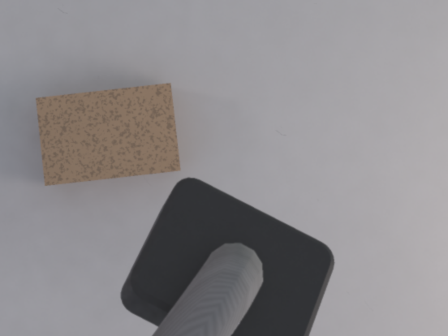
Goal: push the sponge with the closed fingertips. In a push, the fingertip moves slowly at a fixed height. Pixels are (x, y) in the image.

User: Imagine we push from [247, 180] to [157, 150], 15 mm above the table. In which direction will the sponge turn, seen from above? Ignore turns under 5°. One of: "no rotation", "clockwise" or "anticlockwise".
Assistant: no rotation
